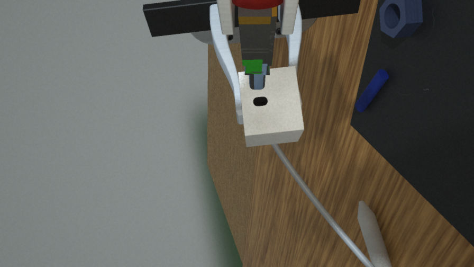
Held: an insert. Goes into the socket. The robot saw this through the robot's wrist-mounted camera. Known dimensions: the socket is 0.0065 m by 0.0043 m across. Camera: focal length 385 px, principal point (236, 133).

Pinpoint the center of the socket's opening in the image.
(260, 101)
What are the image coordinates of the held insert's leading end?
(257, 85)
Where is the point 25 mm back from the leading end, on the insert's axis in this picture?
(257, 60)
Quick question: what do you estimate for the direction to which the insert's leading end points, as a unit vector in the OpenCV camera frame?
[0.05, 0.21, 0.98]
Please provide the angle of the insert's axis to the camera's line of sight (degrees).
19
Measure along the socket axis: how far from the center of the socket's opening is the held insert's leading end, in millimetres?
18 mm
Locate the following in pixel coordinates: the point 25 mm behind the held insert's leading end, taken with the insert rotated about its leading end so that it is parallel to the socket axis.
(257, 60)
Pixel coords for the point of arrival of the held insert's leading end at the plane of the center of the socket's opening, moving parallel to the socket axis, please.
(257, 98)
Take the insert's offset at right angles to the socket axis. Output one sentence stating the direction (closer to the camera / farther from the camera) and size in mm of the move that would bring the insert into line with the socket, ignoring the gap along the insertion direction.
Move it 1 mm closer to the camera.
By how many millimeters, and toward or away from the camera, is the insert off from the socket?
1 mm away from the camera.
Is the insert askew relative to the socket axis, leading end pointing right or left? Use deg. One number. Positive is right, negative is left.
0
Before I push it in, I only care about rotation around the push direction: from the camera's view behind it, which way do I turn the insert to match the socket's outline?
Counterclockwise
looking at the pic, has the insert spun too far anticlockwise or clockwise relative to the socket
clockwise
